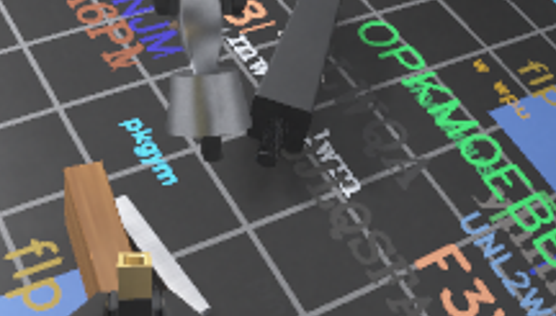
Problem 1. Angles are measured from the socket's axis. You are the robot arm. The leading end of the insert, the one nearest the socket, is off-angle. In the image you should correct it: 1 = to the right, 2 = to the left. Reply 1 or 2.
2

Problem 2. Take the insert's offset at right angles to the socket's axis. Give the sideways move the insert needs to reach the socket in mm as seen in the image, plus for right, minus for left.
-18.3 mm

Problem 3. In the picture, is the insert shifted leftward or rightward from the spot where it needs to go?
It's shifted rightward.

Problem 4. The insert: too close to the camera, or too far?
Too close
